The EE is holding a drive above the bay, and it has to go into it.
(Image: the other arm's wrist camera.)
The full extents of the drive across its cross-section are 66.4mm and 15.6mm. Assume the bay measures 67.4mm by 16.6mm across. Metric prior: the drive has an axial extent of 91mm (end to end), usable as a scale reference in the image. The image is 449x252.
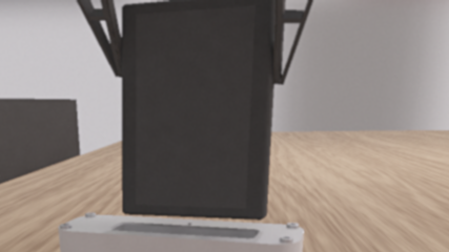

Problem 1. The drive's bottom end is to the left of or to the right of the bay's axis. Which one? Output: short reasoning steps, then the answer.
Leading end at [193, 216], bay at [182, 229]
Gap along the axis ≈ 5.4 mm
Pushed straight in, it lands at [193, 227]
Its miss has a component of 10.6 px to the right
Scale that way ≈ 2.16 px/mm
Offset = 10.6 / 2.16 = 4.9 mm
So: Right
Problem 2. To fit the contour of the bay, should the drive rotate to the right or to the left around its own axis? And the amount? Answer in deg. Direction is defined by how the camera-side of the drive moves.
1° left
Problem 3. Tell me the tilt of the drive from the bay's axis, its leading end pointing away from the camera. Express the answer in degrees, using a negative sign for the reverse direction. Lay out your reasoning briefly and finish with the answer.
If it were straight, the drive would be seen about 78° from end-on
It's seen about 86° from end-on
Its top leans 86 - 78 = 8° further from the camera, so its leading end points nearer to the camera
So: -8
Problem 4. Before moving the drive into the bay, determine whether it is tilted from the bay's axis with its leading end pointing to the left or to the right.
Left
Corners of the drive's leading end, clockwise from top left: [123, 214], [133, 213], [264, 218], [260, 220]
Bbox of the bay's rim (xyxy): [108, 222, 258, 238]
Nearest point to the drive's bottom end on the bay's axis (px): [182, 218]
